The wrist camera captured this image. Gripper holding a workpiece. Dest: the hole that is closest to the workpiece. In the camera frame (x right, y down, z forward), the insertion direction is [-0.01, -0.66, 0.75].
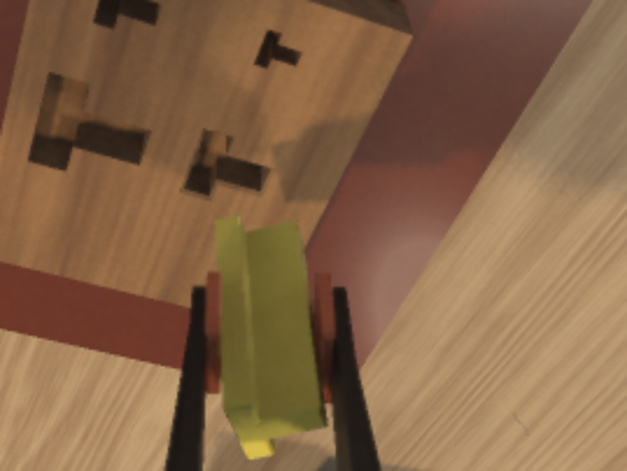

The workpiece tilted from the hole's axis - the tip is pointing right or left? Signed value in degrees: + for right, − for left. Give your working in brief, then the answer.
Tip at [262, 236]
30 mm back along its center line: [275, 375]
If it were straight, that would be at [265, 366]
The difference has a component of 9.8 px right
At about 6.7 px/mm, that's 9.8 / 6.7 = 1.5 mm
Its back end leans asin(1.5 / 30) = 3° that way, so its tip points left
Answer: -3
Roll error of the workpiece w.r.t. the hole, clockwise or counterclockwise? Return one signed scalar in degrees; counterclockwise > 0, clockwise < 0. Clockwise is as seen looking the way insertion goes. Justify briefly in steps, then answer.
Across its tip, its midline runs from [228, 244] to [296, 228]
Matched to the hole, that would run from [228, 229] to [295, 243]
So it's rolled about 35° counterclockwise
Answer: 35
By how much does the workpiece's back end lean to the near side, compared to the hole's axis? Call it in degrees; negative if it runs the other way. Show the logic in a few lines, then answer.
Tip at [262, 236]
30 mm back along its center line: [275, 375]
If it were straight, that would be at [265, 366]
The difference has a component of 9.4 px to the far side
At about 4.53 px/mm, that's 9.4 / 4.53 = 2.1 mm
Its back end leans asin(2.1 / 30) = 4° that way, so its tip points to the near side
Answer: -4
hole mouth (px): [230, 172]
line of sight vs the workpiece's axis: 44 degrees
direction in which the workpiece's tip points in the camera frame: [-0.06, -0.71, 0.70]
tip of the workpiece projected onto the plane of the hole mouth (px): [260, 172]
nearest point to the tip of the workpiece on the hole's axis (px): [229, 236]
